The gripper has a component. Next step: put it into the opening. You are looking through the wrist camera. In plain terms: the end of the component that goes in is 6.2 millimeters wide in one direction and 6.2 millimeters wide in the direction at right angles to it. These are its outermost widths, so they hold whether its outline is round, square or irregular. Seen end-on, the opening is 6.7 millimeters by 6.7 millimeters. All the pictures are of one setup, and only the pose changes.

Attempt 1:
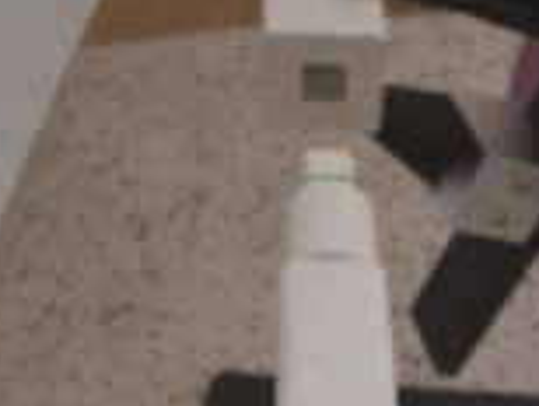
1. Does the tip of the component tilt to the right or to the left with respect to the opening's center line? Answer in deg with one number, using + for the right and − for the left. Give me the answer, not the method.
0.0
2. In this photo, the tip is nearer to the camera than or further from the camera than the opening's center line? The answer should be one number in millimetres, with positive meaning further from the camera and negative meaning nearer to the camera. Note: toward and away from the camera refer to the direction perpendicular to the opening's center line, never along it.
0
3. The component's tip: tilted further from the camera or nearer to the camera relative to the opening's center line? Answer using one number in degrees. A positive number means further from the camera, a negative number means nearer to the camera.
0.0
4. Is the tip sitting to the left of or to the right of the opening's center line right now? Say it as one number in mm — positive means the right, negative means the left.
0

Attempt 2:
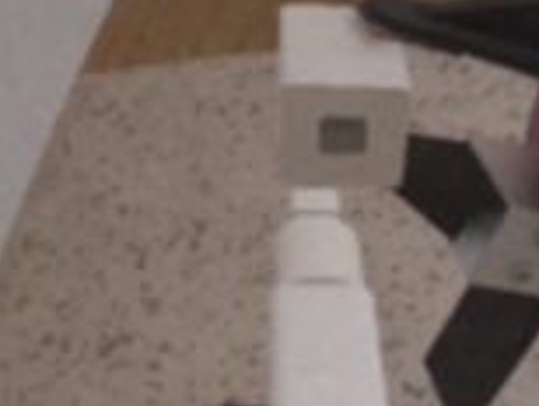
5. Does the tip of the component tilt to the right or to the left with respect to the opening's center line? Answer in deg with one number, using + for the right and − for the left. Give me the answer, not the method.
-1.5
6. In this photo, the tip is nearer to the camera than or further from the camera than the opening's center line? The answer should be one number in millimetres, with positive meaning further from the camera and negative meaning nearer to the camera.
5
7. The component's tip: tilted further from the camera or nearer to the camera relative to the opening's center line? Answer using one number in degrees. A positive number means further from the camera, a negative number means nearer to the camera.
5.1
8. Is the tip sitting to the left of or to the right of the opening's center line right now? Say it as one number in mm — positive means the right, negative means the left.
-5

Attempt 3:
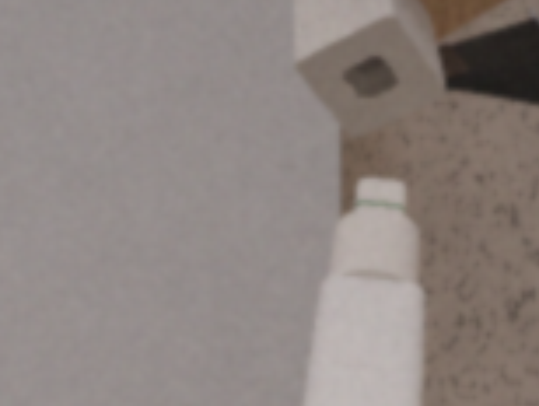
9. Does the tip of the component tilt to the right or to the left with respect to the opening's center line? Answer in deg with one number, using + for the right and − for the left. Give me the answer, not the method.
5.6
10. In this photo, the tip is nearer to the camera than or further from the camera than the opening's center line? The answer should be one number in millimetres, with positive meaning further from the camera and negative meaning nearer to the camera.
1
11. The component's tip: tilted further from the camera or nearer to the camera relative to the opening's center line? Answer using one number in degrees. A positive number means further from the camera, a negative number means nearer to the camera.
5.3
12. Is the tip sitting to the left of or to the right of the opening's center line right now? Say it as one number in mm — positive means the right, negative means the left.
0

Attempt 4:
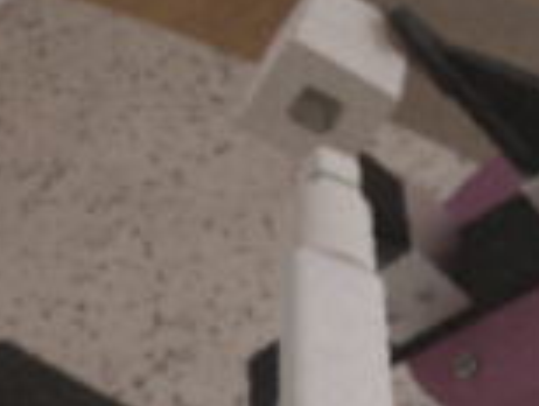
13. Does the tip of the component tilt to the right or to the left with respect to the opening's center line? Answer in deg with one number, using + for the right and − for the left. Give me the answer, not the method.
-10.7
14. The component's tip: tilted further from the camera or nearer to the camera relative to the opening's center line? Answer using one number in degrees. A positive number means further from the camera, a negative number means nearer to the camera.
-2.9
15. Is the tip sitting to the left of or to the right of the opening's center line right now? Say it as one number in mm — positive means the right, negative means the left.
4

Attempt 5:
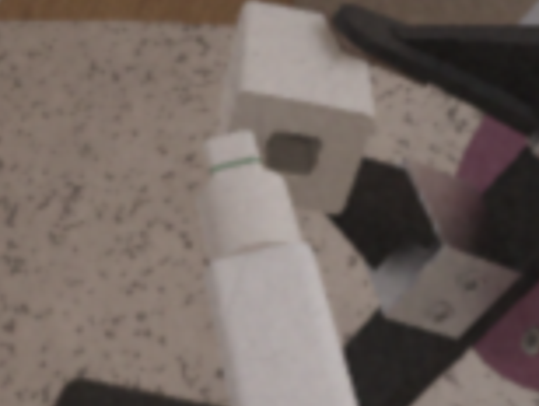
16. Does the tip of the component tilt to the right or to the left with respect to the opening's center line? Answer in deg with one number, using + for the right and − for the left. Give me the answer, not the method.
-10.8
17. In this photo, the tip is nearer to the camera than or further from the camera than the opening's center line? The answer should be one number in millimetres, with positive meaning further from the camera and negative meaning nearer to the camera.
-1
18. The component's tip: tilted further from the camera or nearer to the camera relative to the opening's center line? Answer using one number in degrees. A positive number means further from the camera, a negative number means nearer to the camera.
-3.1
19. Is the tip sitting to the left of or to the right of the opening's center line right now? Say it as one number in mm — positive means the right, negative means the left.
-8

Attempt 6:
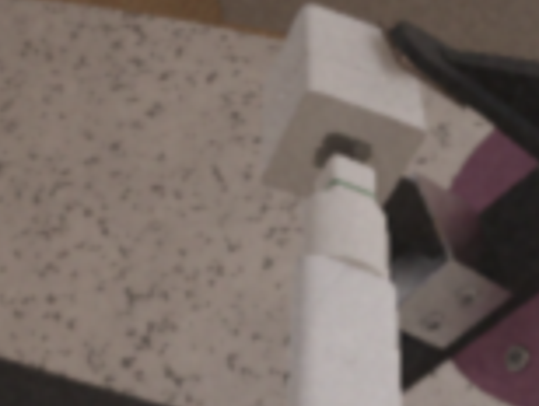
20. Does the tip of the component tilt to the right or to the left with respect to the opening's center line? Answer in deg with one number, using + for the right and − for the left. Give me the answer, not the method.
1.9
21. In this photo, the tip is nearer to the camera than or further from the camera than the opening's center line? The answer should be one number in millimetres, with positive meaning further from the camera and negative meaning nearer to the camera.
0
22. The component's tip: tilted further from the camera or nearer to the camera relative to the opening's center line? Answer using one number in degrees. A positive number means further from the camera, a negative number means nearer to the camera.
1.7
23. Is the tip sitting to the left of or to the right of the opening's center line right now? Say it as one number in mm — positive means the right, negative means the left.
0

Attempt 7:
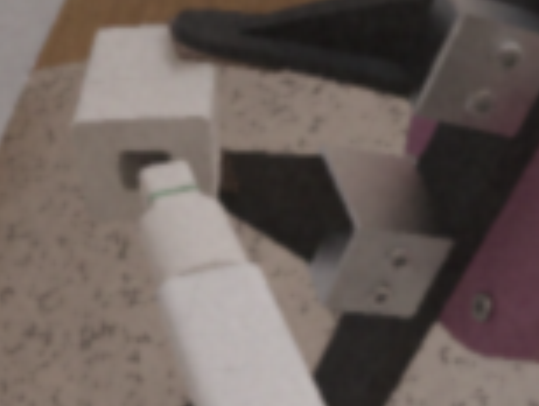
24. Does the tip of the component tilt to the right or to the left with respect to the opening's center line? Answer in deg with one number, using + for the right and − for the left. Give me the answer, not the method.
-18.2
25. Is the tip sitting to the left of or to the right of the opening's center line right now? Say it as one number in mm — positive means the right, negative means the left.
2

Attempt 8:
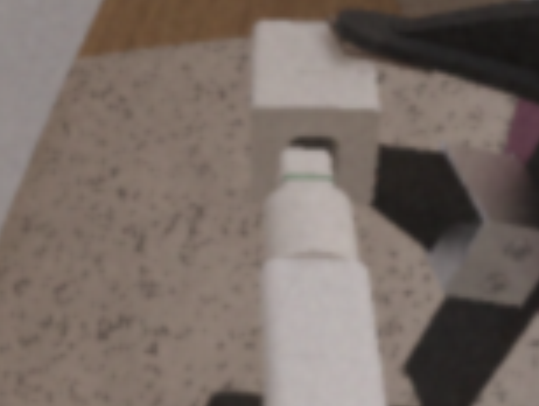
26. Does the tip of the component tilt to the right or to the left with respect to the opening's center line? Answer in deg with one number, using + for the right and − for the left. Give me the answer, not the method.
-2.6
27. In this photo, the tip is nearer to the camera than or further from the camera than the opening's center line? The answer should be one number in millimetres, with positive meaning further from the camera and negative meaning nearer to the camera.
-5
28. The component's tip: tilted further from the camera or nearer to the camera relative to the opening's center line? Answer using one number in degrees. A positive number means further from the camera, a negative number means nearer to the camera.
-0.2
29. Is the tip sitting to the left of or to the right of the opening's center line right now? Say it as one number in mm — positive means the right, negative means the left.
-1
